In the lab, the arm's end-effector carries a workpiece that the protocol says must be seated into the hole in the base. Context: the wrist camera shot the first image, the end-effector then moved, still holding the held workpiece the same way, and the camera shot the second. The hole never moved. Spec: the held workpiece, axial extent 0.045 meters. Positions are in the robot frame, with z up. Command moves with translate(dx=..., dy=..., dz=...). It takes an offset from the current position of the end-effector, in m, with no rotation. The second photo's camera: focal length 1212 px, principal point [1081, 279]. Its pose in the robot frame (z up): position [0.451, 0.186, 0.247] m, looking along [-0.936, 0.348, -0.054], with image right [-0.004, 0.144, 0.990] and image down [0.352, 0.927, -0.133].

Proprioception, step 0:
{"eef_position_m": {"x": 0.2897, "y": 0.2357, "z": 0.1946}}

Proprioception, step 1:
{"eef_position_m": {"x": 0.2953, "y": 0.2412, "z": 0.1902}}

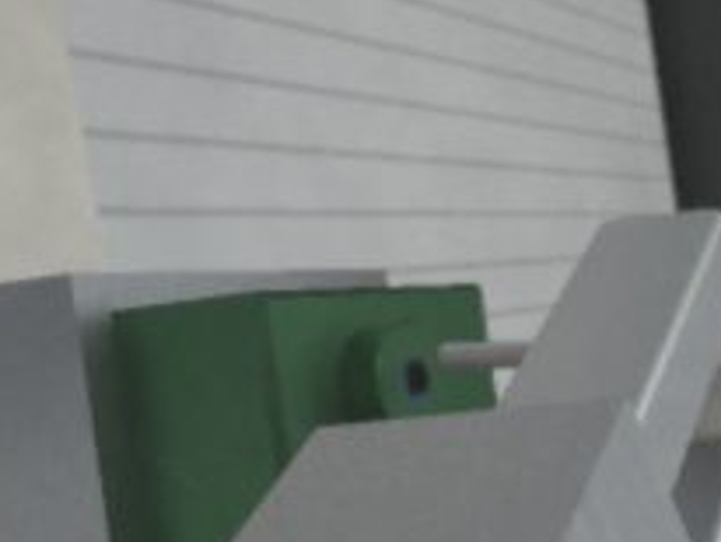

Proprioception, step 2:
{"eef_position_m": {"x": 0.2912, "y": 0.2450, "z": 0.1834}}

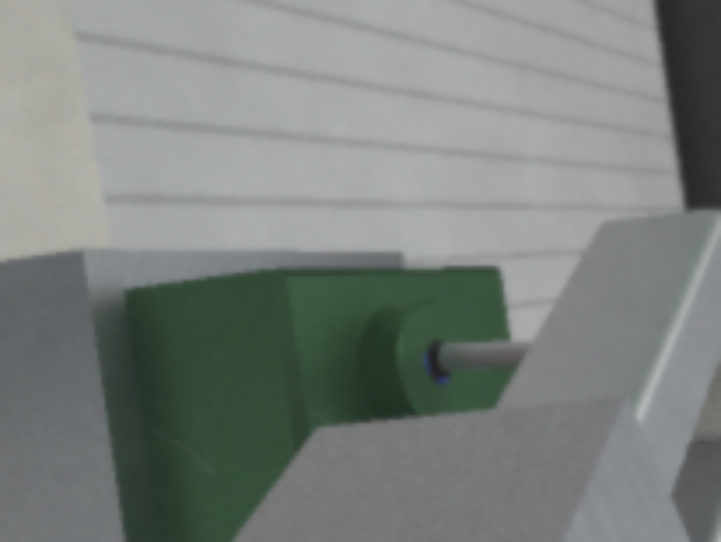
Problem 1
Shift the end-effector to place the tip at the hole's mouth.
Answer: translate(dx=0.0008, dy=0.0003, dz=-0.0003)
